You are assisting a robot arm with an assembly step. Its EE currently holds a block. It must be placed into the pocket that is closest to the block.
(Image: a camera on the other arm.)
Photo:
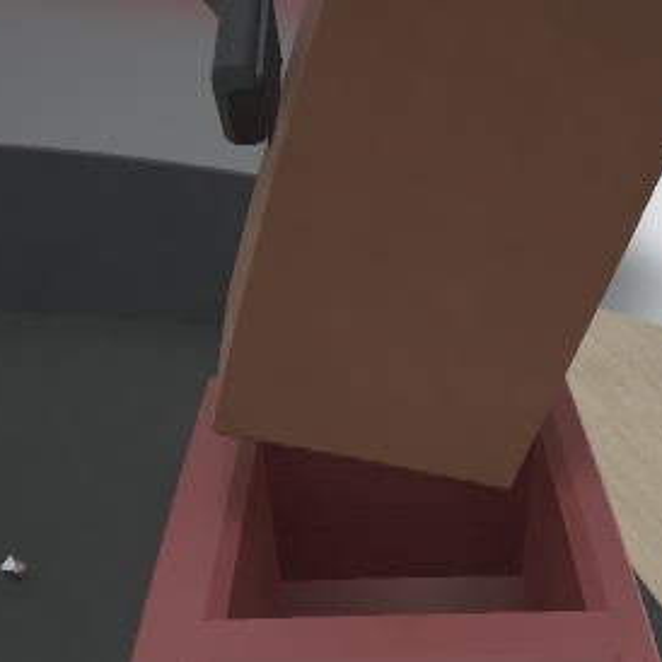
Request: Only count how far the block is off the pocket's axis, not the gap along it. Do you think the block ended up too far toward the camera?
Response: No
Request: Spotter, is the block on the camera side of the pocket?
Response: No
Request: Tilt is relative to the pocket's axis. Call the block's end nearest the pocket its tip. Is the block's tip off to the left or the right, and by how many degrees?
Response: The left, 19°
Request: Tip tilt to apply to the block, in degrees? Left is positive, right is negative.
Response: -19°
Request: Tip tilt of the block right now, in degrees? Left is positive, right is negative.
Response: +19°
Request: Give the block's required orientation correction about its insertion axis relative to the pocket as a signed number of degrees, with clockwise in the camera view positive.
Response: 5°
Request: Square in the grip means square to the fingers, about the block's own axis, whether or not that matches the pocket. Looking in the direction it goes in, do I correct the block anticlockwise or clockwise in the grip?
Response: clockwise
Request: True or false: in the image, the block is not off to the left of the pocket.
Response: False
